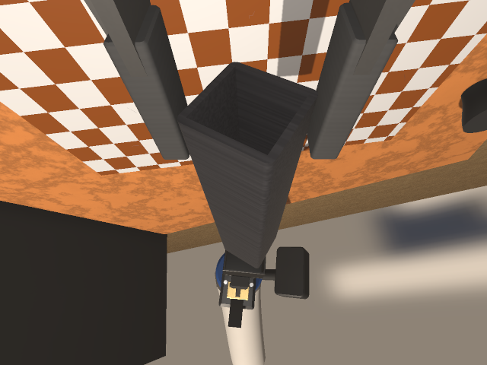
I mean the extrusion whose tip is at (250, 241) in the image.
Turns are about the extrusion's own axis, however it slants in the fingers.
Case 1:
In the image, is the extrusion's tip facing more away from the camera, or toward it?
away
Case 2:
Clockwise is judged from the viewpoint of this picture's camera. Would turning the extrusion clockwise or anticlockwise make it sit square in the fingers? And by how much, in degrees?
anticlockwise, 31°
